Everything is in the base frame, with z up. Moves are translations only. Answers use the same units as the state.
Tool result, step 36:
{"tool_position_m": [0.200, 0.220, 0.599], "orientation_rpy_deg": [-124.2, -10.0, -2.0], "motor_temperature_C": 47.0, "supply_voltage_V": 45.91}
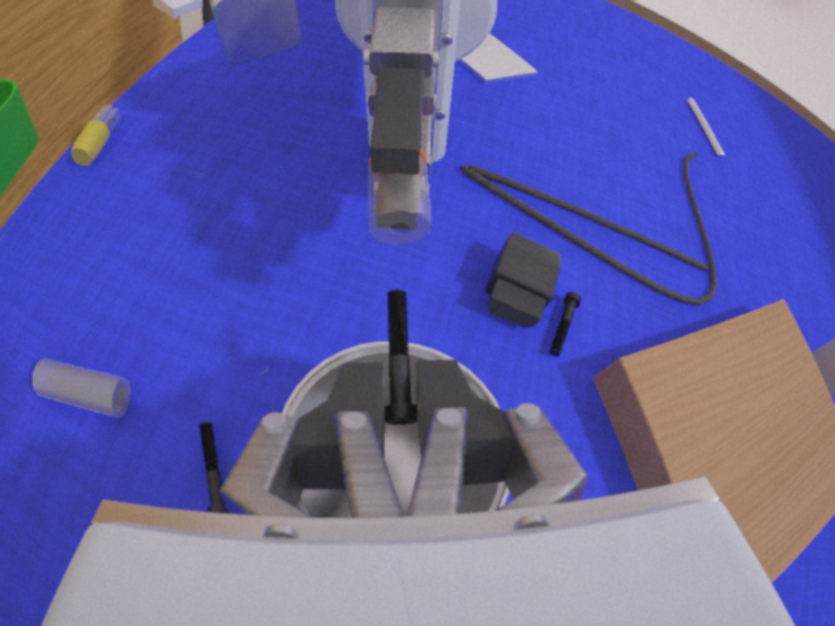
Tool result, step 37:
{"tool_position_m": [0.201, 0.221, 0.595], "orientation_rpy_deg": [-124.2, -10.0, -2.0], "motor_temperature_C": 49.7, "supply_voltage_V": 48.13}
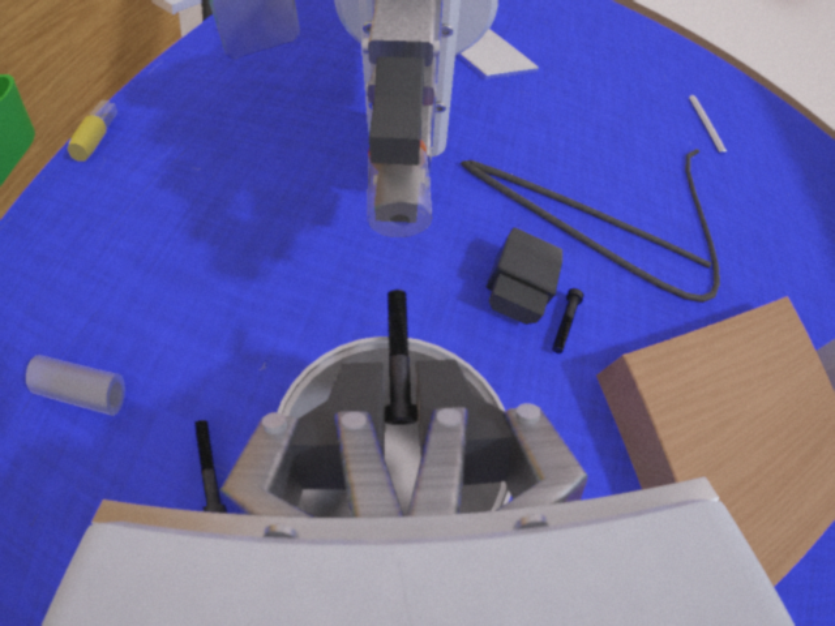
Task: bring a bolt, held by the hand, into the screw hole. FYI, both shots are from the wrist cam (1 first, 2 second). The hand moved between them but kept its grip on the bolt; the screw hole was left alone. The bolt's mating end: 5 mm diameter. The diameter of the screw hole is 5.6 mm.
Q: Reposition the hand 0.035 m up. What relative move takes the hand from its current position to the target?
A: [0.000, 0.000, 0.035]

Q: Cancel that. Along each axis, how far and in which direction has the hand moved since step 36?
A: [0.001, 0.001, -0.004]
